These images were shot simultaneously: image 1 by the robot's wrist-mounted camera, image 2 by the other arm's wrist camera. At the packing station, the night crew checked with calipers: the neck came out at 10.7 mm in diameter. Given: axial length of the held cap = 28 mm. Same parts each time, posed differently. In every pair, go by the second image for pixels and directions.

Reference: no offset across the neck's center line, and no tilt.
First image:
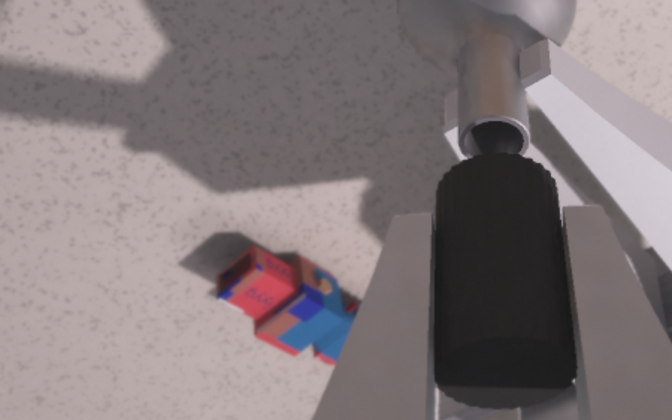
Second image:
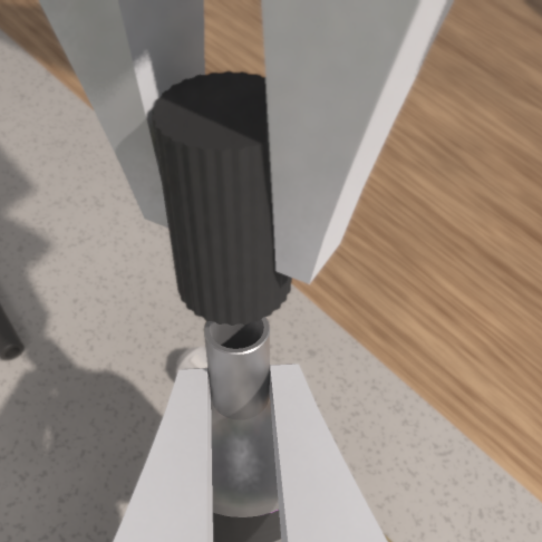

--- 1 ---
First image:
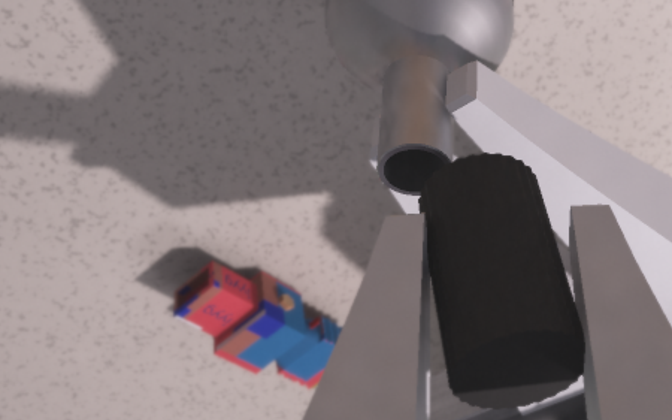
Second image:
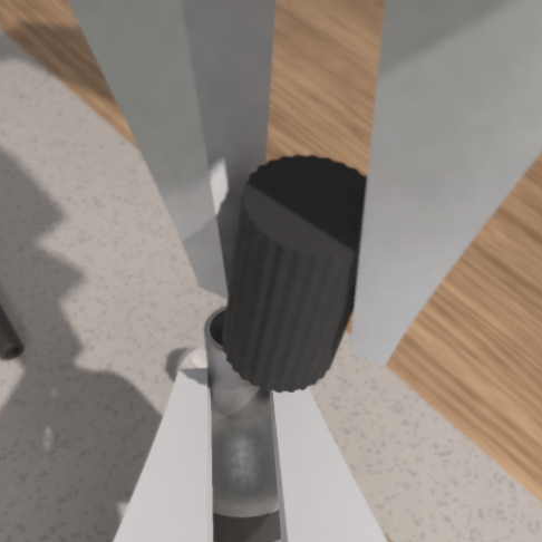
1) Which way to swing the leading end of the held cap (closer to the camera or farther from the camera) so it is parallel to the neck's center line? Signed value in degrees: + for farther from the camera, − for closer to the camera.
-4
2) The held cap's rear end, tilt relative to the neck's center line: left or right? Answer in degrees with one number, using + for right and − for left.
8

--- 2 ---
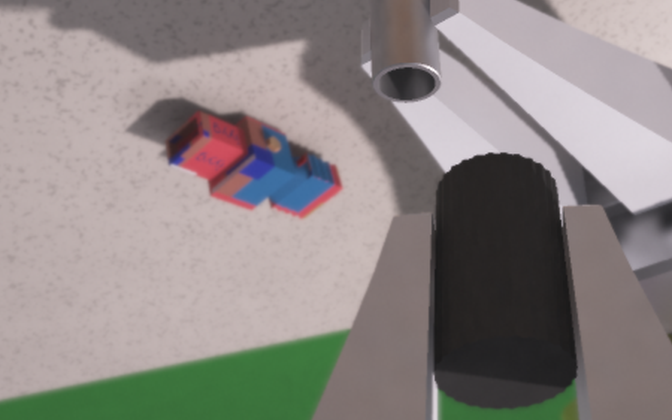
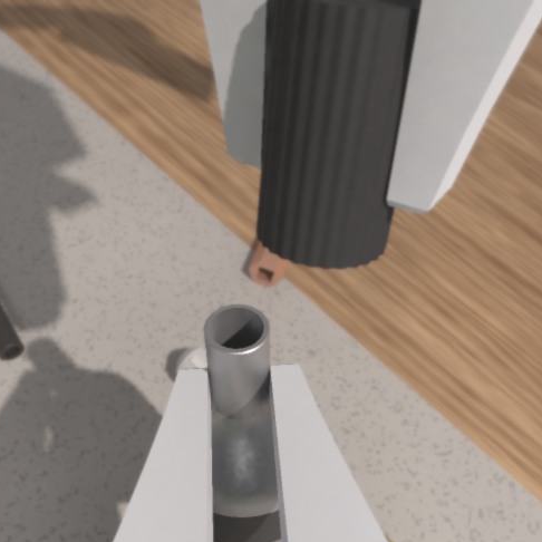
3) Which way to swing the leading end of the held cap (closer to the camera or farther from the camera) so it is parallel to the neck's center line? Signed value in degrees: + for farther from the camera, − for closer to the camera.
14
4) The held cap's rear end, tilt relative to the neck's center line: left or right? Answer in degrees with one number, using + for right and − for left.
5

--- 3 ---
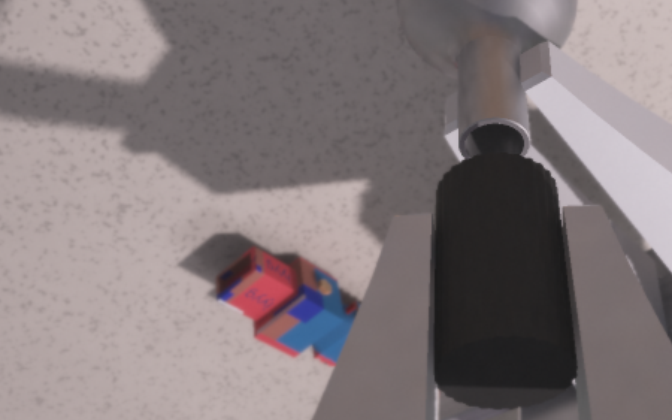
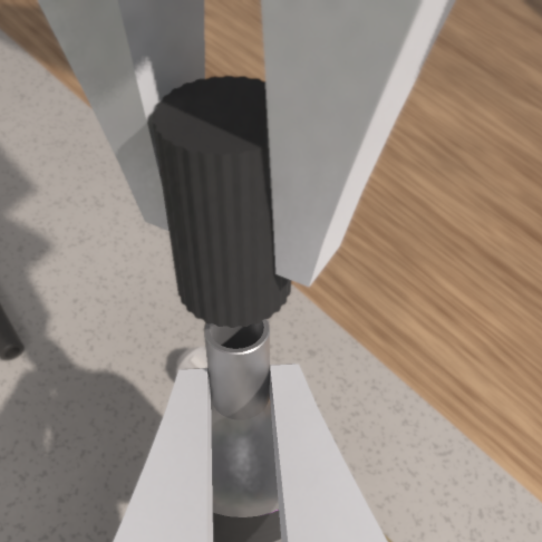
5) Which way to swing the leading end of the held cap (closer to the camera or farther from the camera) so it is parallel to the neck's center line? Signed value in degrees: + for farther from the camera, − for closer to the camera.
0
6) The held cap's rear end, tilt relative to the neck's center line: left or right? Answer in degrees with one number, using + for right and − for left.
0
